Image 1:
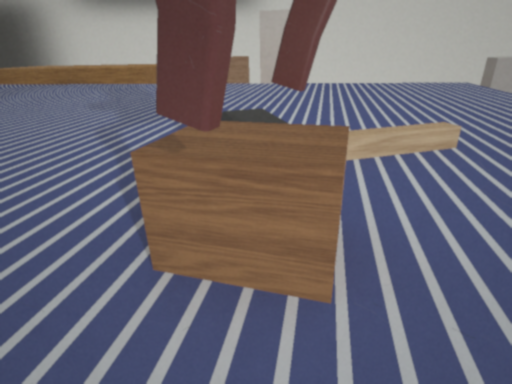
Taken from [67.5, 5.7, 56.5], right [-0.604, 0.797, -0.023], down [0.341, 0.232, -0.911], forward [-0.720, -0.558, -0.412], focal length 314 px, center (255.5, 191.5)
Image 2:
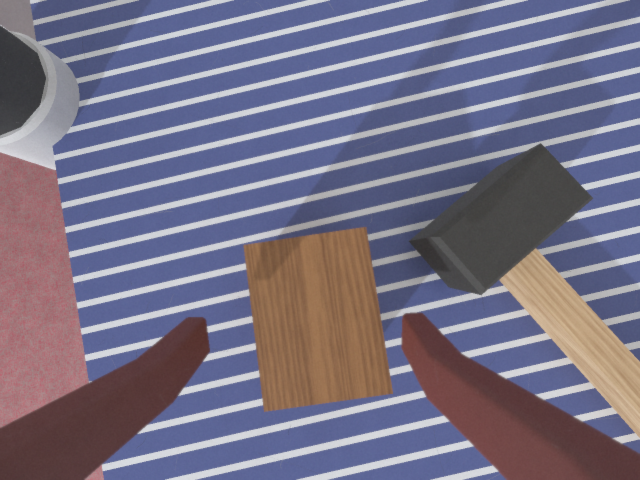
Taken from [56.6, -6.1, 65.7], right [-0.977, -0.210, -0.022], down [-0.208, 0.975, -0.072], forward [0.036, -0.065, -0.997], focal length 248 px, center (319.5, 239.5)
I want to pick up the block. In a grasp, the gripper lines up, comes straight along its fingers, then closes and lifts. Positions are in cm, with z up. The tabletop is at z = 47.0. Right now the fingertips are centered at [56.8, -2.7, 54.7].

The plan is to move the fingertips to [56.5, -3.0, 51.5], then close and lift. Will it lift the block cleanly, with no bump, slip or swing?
Yes.

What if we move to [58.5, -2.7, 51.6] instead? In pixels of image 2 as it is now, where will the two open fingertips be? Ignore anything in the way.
[205, 311] and [354, 308]

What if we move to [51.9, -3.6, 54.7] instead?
[320, 339] and [518, 336]

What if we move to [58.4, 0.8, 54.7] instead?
[151, 409] and [347, 407]

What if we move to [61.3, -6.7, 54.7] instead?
[134, 224] and [319, 219]

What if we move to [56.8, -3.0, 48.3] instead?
[252, 303] and [373, 300]

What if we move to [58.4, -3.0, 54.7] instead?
[175, 320] and [367, 316]

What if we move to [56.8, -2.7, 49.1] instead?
[248, 309] and [375, 306]

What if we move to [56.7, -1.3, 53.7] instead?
[214, 357] and [391, 354]
